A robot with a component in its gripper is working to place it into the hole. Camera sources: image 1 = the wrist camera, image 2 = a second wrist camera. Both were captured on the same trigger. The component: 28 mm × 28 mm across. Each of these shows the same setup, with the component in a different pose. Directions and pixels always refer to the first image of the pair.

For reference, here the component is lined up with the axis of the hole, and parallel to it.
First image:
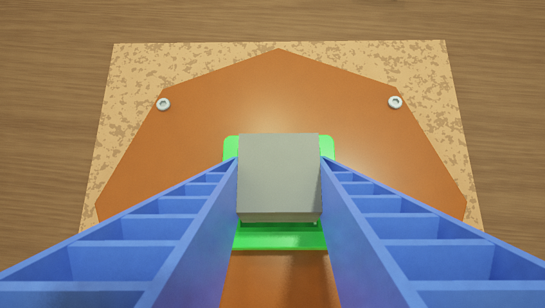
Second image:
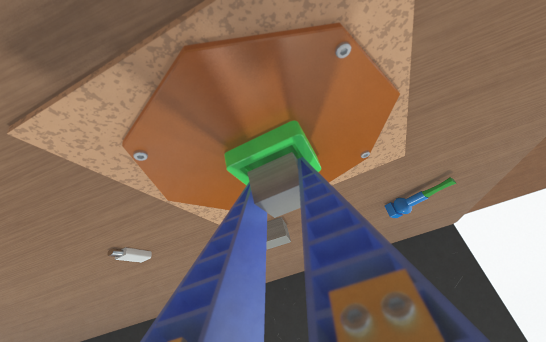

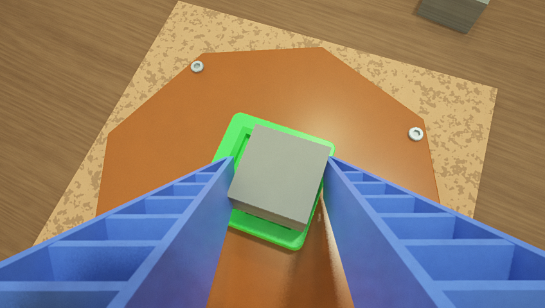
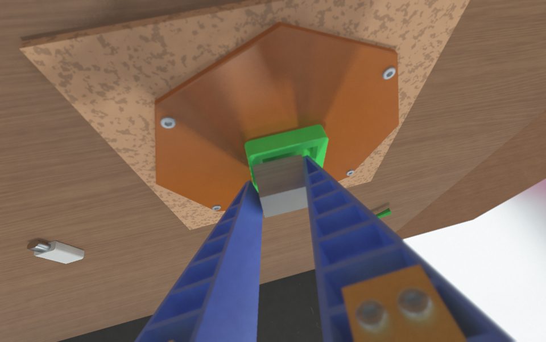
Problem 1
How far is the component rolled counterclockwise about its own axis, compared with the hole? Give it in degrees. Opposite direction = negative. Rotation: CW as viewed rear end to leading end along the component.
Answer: +1
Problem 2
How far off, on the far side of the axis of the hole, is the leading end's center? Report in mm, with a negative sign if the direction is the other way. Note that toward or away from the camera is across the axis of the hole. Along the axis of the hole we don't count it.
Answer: -6
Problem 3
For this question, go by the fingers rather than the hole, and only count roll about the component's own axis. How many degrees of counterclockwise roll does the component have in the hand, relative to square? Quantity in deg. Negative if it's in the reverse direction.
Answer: -20
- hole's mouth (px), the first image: (265, 175)
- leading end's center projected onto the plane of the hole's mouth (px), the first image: (280, 188)

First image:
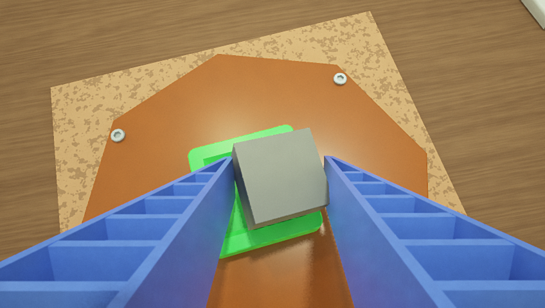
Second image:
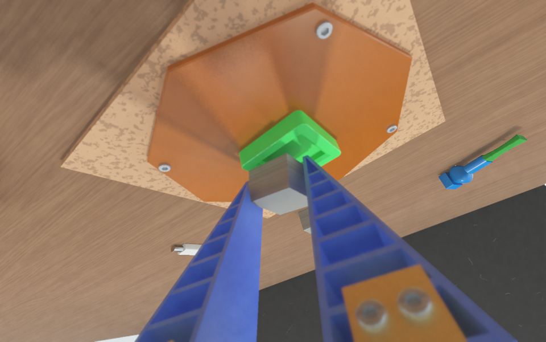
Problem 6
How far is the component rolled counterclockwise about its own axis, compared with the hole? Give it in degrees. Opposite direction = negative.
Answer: +1
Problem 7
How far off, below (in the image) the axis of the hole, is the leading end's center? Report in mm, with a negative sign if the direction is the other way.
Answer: +1
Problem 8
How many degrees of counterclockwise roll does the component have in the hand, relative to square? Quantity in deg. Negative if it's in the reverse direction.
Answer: +16
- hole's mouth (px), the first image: (252, 186)
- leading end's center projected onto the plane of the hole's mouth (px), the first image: (273, 189)

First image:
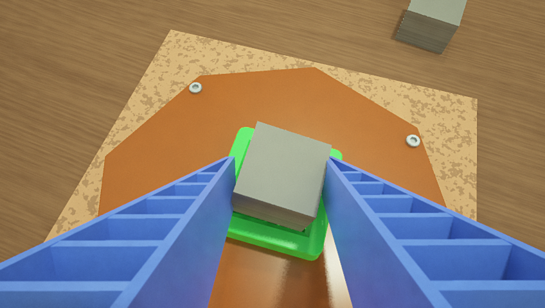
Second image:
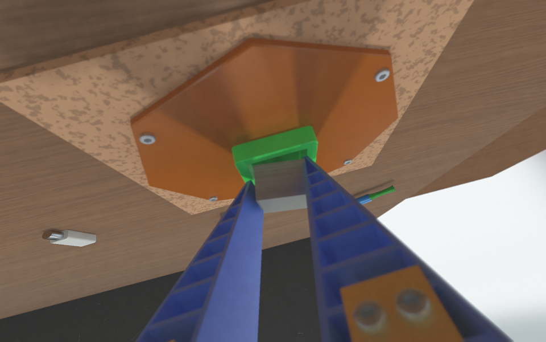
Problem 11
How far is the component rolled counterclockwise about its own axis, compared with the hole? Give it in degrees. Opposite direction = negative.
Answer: +1
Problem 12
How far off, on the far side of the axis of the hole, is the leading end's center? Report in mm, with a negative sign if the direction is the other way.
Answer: -2
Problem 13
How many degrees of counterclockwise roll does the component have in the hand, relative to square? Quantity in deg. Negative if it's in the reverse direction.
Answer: -15
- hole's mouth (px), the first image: (277, 185)
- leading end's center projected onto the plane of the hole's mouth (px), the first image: (274, 190)

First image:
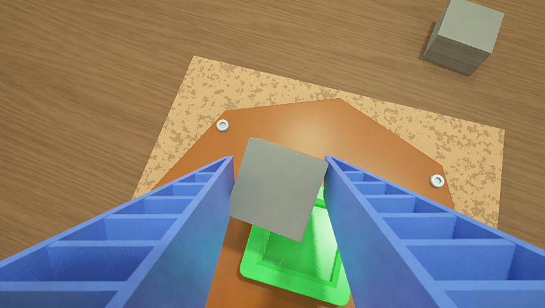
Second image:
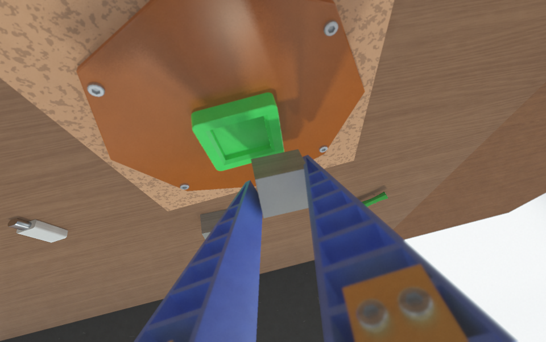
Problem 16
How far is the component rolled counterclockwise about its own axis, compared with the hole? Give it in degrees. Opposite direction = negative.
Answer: -4
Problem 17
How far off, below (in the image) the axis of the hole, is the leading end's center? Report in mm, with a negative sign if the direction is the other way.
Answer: -18
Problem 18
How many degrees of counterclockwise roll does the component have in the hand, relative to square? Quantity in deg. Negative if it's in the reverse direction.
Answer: -19
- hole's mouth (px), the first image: (305, 235)
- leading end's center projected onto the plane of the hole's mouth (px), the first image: (281, 193)

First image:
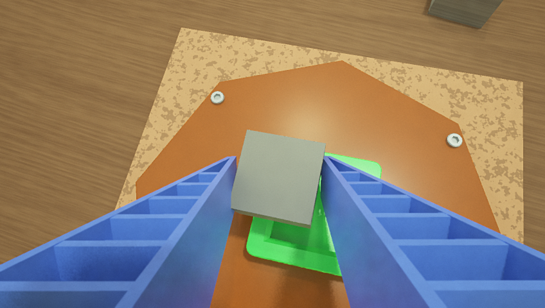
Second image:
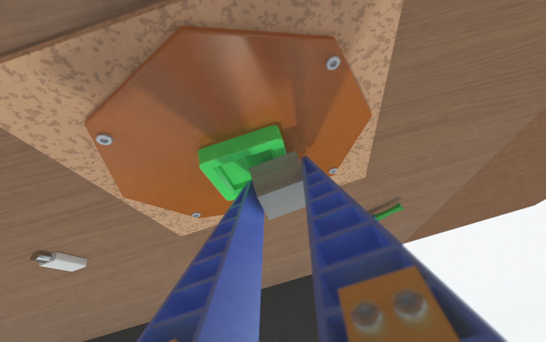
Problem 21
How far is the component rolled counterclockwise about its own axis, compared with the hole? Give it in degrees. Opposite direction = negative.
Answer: 0
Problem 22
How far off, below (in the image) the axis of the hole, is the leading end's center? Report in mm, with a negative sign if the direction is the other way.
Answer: -8
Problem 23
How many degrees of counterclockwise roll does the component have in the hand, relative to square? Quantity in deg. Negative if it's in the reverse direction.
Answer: -13
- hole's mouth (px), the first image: (316, 206)
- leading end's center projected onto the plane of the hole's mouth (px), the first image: (282, 187)
